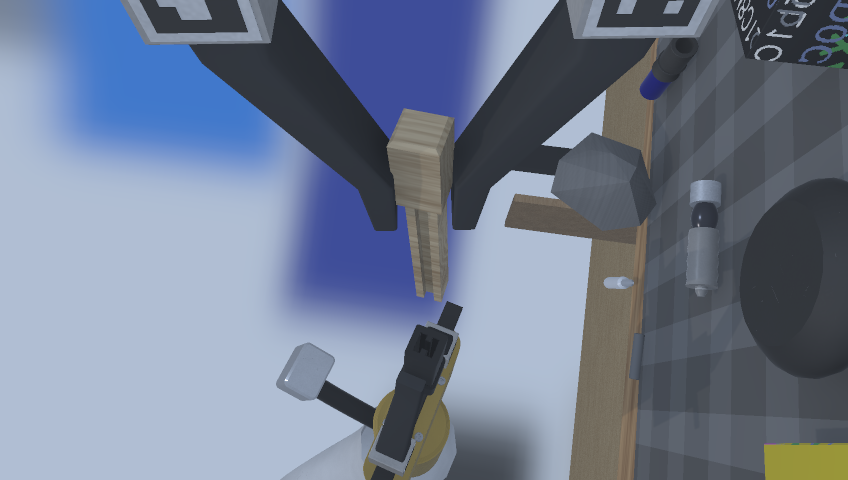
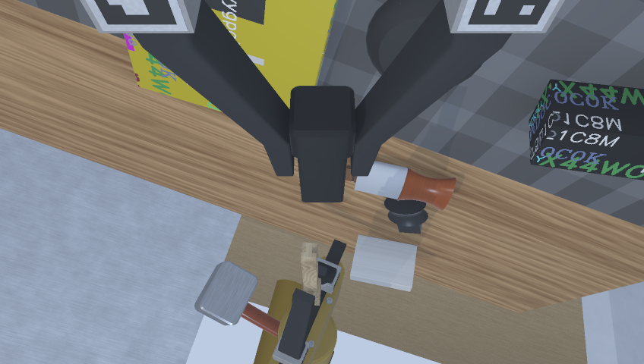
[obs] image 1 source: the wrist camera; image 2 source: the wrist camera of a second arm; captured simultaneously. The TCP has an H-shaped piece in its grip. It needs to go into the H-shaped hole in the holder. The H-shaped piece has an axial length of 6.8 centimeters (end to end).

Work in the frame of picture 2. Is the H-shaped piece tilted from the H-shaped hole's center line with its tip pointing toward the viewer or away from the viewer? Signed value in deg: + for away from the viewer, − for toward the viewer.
6
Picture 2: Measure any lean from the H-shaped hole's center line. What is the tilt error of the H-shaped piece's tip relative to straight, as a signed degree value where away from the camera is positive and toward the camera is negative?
+6°
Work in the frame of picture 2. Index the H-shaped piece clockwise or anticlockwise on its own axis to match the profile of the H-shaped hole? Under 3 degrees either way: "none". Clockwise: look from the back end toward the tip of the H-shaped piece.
clockwise
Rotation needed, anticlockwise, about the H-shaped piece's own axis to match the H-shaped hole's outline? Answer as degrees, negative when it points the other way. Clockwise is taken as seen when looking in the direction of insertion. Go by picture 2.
-5
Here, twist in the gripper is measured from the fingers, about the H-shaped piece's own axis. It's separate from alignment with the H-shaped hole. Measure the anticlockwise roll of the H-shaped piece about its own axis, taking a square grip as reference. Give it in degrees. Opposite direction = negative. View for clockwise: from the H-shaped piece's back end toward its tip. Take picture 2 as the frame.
-18
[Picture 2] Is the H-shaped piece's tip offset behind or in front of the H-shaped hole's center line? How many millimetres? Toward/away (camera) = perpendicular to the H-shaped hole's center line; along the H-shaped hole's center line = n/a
behind, 1 mm
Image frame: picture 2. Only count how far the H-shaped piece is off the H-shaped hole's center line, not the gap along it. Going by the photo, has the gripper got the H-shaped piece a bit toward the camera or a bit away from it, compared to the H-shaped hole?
A bit away from the camera, 1 mm.
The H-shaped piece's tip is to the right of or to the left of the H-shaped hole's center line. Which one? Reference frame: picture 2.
left
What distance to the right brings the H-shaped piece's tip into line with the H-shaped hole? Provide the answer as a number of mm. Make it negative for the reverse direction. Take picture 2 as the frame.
7
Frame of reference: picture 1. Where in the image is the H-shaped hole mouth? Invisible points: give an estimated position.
[426, 345]
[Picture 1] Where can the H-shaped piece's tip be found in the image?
[432, 288]
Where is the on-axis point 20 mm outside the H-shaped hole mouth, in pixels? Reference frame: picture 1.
[429, 327]
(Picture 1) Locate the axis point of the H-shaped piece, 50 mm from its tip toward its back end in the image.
[425, 186]
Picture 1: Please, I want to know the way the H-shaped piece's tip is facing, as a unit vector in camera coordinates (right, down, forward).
[0.05, 0.53, 0.85]
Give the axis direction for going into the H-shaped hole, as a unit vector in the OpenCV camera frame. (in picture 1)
[-0.05, 0.49, 0.87]
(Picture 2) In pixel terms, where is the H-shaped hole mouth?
[322, 183]
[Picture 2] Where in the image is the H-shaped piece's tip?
[309, 249]
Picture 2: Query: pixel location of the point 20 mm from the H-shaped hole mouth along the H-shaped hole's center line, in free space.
[322, 208]
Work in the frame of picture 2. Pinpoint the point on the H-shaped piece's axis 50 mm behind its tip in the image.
[311, 286]
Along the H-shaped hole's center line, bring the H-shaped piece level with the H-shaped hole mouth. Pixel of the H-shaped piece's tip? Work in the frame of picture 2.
[303, 182]
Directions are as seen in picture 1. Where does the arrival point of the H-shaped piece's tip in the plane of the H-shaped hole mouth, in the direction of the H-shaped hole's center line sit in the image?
[421, 359]
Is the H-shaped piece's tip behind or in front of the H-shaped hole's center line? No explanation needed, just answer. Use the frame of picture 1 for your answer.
in front
